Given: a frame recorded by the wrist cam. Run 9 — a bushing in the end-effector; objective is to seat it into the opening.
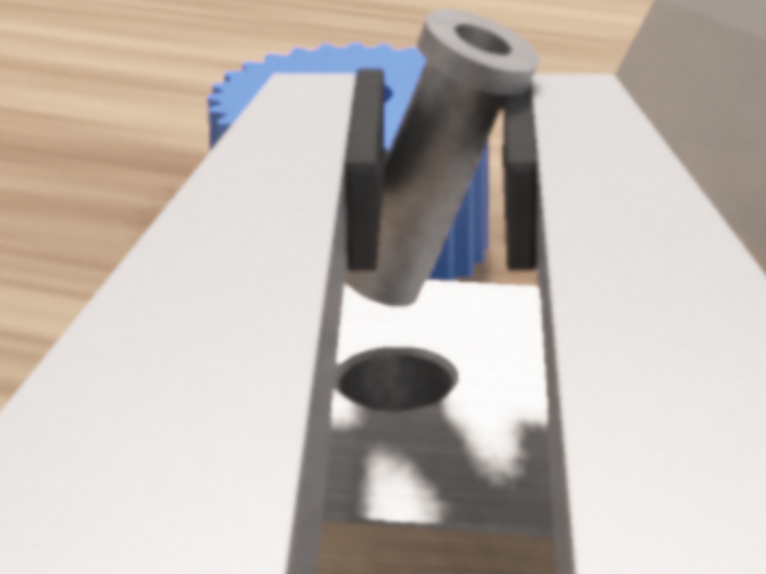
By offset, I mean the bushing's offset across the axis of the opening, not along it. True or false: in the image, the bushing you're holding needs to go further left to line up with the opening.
False

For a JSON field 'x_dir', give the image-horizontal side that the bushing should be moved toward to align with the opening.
right

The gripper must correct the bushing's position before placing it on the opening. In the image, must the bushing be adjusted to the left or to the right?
To the right

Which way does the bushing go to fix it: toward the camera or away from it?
Toward the camera, 5 mm.

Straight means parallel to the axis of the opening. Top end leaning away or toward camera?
toward

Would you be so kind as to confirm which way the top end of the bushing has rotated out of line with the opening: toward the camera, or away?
Toward

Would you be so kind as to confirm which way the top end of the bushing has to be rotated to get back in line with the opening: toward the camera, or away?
Away

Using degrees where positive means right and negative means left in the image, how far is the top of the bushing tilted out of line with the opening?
21°

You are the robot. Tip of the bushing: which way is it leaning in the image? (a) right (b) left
b
